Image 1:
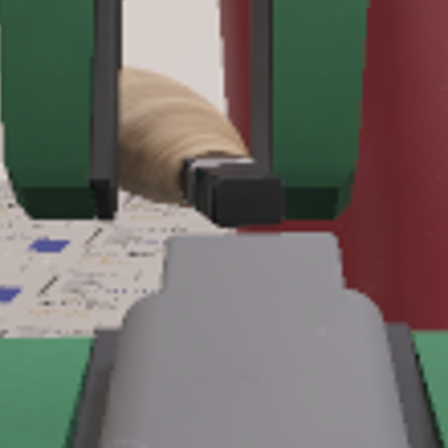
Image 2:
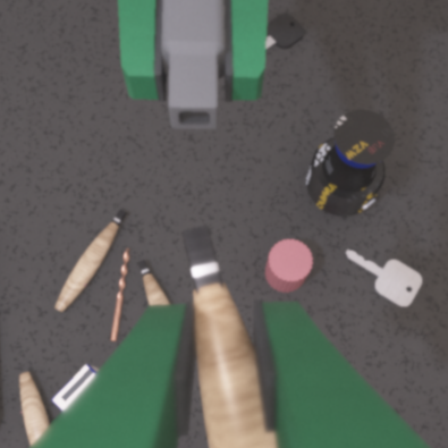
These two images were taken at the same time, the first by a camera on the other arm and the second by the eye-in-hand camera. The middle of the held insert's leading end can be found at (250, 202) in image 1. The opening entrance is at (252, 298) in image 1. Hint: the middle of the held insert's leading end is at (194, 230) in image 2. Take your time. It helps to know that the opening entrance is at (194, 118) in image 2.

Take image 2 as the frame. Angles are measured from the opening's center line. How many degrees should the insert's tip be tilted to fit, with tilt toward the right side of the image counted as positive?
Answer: 14°
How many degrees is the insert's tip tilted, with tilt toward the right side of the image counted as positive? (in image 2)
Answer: -14°
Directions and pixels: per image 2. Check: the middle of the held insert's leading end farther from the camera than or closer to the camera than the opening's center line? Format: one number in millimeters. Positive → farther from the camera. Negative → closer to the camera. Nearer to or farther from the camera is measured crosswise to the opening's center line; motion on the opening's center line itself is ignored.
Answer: 1.5
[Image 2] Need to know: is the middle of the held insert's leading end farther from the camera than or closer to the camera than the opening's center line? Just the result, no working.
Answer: Farther
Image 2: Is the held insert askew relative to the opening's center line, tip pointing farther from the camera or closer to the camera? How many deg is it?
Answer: 8° closer
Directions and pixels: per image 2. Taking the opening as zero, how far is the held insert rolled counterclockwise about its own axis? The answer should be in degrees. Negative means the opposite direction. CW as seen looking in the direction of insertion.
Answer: 1
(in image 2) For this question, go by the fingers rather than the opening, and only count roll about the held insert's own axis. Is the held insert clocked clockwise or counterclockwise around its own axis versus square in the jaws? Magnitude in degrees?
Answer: 1° clockwise
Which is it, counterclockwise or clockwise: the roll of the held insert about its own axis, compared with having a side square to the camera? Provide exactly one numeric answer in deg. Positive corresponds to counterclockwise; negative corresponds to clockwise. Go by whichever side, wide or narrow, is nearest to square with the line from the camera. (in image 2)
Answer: -1
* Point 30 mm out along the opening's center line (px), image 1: (251, 142)
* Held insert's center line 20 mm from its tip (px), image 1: (187, 161)
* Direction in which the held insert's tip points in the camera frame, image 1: [0.27, 0.13, -0.95]
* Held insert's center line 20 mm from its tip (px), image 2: (223, 344)
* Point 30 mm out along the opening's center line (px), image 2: (193, 274)
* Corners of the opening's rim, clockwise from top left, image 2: (178, 112), (208, 112), (208, 124), (180, 124)
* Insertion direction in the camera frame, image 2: [-0.04, -0.94, 0.34]
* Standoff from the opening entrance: 21.5 mm
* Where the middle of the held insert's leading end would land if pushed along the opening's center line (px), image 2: (195, 123)
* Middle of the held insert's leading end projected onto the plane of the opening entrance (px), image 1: (251, 326)
